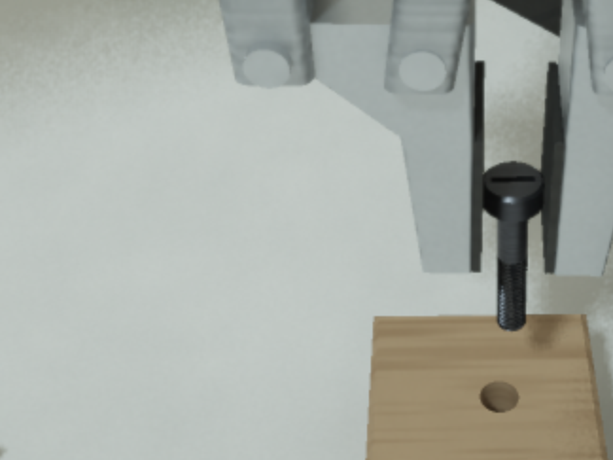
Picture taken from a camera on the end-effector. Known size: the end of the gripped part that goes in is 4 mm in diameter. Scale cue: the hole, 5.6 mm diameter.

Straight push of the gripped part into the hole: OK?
No. Move the gripped part 1 mm to the left. Then push it straight in.

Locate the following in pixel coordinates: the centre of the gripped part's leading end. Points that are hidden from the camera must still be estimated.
[511, 321]

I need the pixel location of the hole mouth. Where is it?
[499, 396]

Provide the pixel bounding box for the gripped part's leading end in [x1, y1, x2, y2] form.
[496, 310, 526, 332]

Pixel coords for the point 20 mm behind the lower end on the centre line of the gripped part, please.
[512, 209]

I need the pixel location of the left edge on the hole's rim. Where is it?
[479, 395]

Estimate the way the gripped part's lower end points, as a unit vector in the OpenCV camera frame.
[0.02, 0.77, 0.64]

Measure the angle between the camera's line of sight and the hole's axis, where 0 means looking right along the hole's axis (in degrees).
38°

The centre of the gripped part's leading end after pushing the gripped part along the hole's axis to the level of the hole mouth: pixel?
[507, 394]

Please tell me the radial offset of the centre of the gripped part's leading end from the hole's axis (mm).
1 mm
